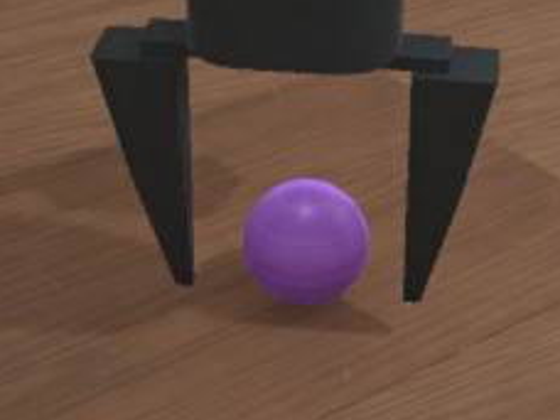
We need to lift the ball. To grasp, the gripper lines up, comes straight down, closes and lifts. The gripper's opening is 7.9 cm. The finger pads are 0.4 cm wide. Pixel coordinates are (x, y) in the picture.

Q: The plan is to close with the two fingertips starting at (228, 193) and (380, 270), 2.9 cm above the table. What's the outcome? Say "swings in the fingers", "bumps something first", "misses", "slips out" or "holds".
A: holds
